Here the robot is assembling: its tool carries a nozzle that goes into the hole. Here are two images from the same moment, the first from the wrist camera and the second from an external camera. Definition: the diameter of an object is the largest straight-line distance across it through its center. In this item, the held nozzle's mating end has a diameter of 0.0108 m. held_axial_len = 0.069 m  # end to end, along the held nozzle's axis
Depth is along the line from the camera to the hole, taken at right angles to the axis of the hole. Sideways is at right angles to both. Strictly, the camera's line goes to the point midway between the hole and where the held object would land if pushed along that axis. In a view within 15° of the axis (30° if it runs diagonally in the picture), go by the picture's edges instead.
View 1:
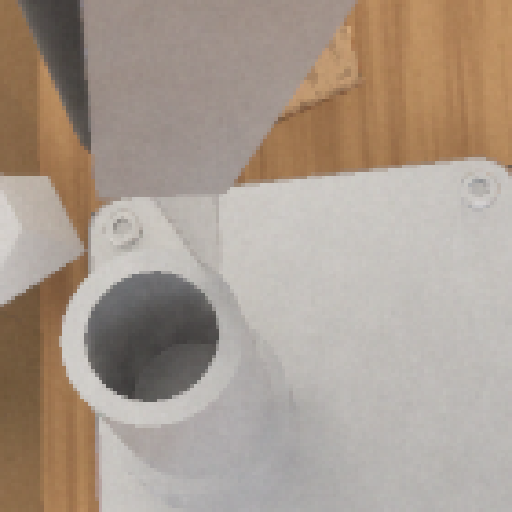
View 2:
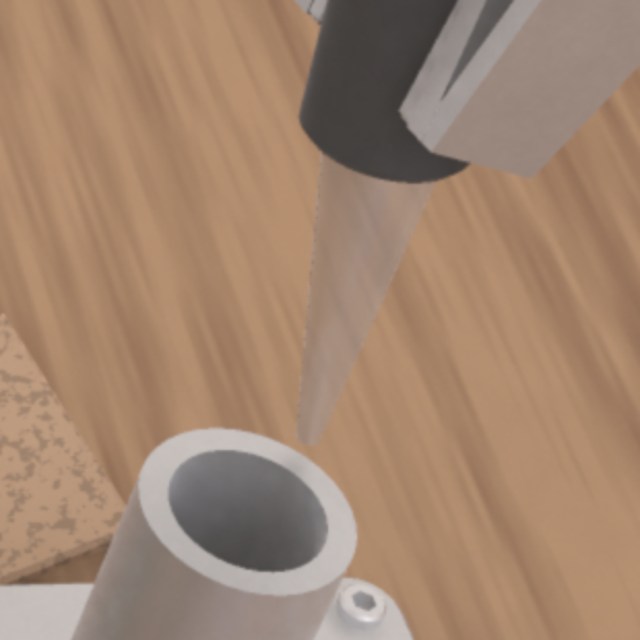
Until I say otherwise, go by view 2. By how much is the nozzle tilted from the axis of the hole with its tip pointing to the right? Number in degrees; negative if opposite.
+8

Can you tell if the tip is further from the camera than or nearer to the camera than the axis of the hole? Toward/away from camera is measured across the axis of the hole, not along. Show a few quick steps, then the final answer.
View 2: tip at (307, 438), hole at (248, 510)
View 1: tip at (211, 265), hole at (151, 335)
Let g be the gap along the axis, d the offset away from view 2's camera, and s the offset to the right in view 2
s ≈ 2.2 mm
In view 2 it looks 7.9 mm out along the axis: 0.75 g + 0.66 d = 7.9
In view 1 it looks 9.5 mm across the axis (right is positive): 0.89 d + 0.45 s = 9.5
Solving: g = 2.1 mm, d = 9.6 mm
Answer: Further

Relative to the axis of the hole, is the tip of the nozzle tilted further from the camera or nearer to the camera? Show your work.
Tip at (307, 438)
30 mm back along its center line: (383, 146)
If it were straight, that would be at (418, 189)
The difference has a component of 31.5 px further from the camera
At about 6.89 px/mm, that's 31.5 / 6.89 = 4.6 mm
Its tail end leans asin(4.6 / 30) = 9° that way, so its tip points nearer to the camera
Answer: Nearer

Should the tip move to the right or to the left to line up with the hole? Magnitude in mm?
2.2 mm left
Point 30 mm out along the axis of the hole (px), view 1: (96, 250)
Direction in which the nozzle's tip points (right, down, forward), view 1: [0.30, 0.45, 0.84]
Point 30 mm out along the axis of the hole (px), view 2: (358, 259)
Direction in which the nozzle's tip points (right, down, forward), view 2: [-0.24, 0.87, 0.43]
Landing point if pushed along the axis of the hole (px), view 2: (300, 455)
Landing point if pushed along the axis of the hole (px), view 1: (214, 271)

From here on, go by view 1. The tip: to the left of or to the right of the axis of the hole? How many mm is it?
9.3 mm right

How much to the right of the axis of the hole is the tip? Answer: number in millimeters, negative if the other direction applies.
+9.3
